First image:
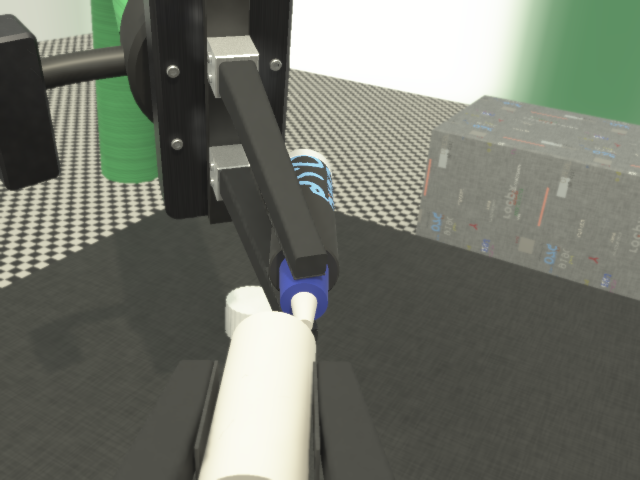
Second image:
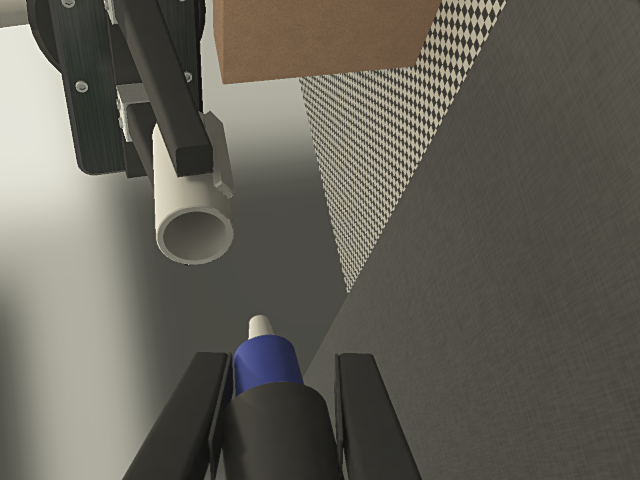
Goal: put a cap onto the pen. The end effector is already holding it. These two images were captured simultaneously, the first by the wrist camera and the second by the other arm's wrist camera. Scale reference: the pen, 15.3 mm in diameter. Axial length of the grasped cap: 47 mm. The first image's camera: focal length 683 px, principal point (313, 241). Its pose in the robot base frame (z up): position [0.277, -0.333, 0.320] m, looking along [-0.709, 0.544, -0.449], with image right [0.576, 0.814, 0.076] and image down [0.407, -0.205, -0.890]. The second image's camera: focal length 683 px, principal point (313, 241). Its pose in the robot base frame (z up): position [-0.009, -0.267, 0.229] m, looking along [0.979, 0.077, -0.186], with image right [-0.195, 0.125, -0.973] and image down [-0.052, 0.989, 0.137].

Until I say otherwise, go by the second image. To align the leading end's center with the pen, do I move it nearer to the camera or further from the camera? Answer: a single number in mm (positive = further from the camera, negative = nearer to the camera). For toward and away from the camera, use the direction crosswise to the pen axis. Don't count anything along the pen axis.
8.2
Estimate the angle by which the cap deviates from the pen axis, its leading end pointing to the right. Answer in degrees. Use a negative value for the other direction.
1
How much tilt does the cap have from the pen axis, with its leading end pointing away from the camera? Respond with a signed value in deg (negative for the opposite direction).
3
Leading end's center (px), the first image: (273, 345)
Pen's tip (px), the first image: (304, 326)
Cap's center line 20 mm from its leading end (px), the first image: (265, 404)
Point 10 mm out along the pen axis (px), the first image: (304, 349)
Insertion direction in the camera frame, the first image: [-0.01, -0.50, 0.86]
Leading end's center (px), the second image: (195, 236)
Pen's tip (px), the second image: (259, 322)
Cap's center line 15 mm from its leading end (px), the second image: (192, 201)
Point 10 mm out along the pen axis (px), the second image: (254, 294)
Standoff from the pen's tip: 25.2 mm
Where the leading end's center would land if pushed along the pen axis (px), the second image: (200, 303)
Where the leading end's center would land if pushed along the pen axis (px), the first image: (277, 284)
